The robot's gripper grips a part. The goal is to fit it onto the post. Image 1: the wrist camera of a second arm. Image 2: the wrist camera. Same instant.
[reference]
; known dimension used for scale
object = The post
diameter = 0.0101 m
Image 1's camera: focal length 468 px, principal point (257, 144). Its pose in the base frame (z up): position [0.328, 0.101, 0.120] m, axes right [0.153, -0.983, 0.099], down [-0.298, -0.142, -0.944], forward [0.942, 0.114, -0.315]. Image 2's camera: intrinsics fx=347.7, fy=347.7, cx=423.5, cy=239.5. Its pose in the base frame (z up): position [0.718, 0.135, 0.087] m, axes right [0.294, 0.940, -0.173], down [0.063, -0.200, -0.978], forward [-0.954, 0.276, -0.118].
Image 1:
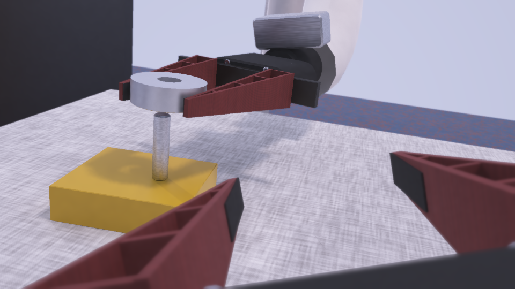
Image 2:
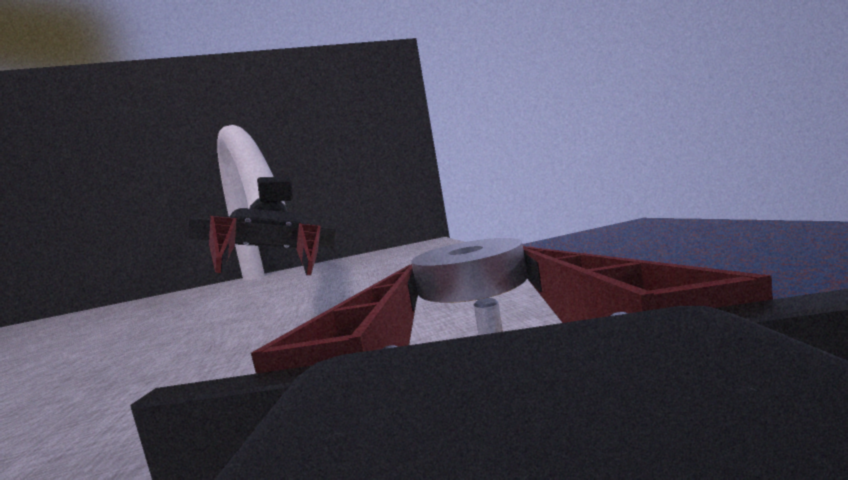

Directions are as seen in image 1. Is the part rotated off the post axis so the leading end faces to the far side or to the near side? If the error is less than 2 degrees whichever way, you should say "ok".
ok

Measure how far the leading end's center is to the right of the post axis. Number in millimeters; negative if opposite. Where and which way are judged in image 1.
3.2

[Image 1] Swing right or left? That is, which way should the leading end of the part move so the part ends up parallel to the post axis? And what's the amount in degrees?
1 degree right

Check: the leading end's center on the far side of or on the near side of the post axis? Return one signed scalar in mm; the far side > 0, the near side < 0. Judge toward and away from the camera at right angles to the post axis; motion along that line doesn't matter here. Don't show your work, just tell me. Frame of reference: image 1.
-3.1

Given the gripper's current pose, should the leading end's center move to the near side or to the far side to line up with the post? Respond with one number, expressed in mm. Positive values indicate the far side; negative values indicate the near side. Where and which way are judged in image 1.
3.1
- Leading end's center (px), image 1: (168, 102)
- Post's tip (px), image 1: (162, 114)
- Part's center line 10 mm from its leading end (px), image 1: (169, 86)
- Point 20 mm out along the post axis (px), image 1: (163, 81)
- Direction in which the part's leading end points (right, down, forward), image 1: [-0.12, 0.94, 0.32]
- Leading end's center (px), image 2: (471, 283)
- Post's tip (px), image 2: (485, 301)
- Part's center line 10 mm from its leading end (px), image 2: (467, 259)
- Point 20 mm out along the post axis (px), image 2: (477, 253)
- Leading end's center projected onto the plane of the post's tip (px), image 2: (474, 302)
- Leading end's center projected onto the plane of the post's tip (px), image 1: (167, 115)

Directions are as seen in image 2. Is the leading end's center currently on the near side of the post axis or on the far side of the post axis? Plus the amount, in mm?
0.1 mm to the far side
